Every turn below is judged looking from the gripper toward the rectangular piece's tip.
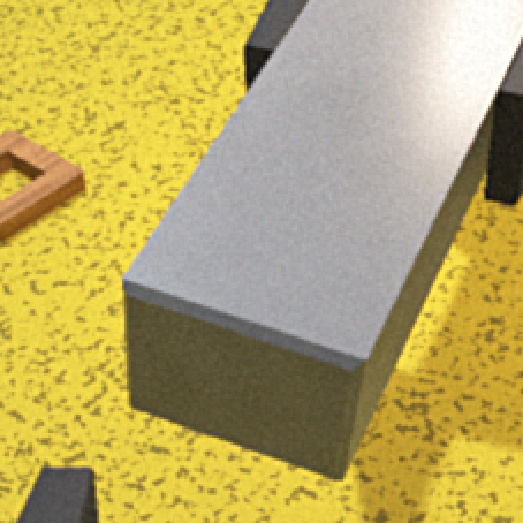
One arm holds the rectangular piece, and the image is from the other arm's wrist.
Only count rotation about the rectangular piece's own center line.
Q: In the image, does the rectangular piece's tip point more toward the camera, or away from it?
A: Toward

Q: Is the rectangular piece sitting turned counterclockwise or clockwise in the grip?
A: Counterclockwise
